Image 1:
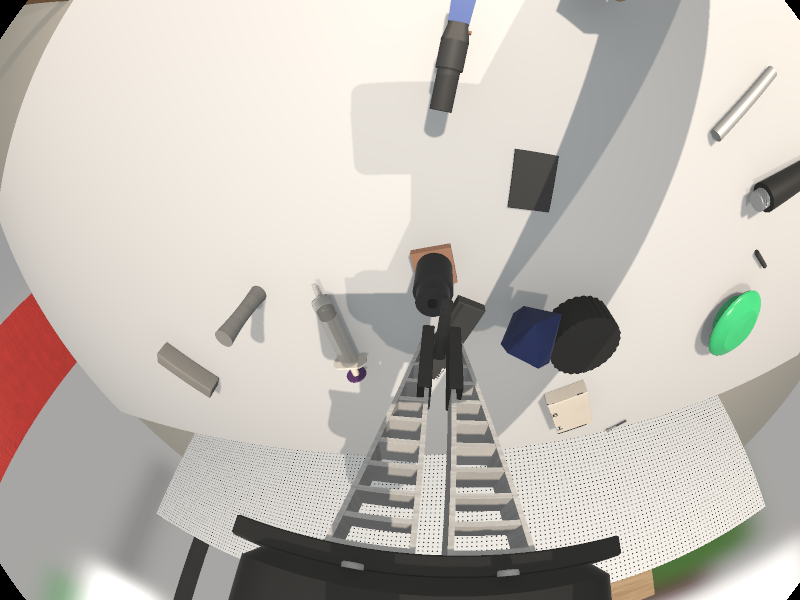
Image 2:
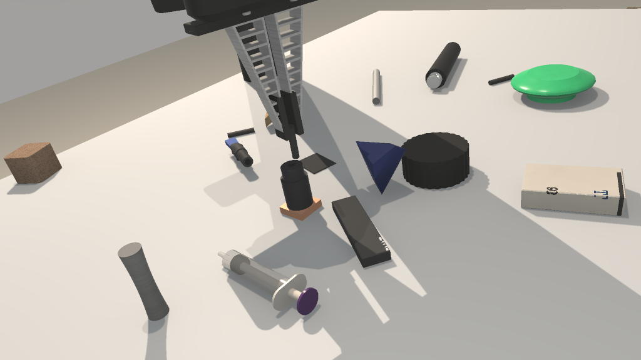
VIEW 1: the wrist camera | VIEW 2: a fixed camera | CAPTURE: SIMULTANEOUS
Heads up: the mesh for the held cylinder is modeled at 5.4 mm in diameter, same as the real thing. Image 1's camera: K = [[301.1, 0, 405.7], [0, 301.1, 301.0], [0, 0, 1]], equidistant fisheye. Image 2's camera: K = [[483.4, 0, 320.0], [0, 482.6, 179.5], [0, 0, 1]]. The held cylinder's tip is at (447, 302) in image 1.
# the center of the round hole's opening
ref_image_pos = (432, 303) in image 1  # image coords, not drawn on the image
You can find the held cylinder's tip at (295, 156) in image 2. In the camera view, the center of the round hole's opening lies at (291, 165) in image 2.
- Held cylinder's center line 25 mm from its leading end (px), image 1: (440, 348)
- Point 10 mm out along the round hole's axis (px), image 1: (431, 316)
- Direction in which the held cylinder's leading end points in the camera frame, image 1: [0.20, -0.76, 0.61]
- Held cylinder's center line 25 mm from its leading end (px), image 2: (291, 131)
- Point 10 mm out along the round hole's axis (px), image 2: (288, 153)
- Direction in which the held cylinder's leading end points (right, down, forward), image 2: [0.10, 0.70, 0.71]
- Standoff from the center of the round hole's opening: 0.29 cm
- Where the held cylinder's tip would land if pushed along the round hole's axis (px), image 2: (296, 160)
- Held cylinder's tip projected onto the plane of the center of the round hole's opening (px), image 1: (447, 298)

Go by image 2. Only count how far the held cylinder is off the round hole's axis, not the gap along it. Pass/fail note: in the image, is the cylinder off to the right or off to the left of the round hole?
Off to the right

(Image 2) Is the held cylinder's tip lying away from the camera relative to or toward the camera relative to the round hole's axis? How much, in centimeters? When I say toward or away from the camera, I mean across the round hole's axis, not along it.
Away, 0.62 cm

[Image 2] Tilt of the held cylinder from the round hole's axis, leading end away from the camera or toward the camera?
Away

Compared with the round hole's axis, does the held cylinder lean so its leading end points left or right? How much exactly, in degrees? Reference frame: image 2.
Left, 1°
